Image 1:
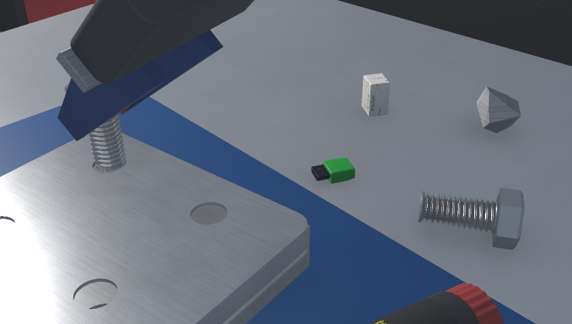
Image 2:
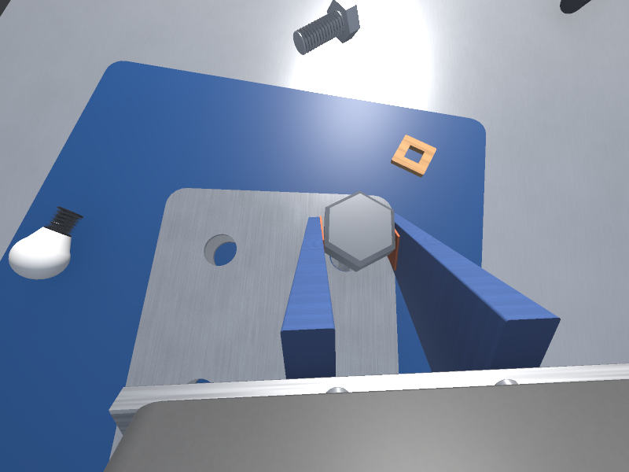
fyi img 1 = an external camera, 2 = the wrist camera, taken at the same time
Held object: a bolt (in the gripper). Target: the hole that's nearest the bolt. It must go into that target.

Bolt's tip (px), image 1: [110, 163]
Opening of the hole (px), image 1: [109, 163]
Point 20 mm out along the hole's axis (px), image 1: [104, 136]
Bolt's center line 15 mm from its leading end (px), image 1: [106, 142]
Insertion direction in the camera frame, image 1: [0.01, 0.84, 0.54]
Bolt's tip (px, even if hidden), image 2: [346, 256]
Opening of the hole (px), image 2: [345, 255]
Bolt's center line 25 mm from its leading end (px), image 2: [351, 246]
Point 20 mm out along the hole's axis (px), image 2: [349, 247]
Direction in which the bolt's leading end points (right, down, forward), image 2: [0.00, 0.30, 0.95]
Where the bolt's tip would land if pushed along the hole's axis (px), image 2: [346, 256]
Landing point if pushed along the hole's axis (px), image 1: [110, 164]
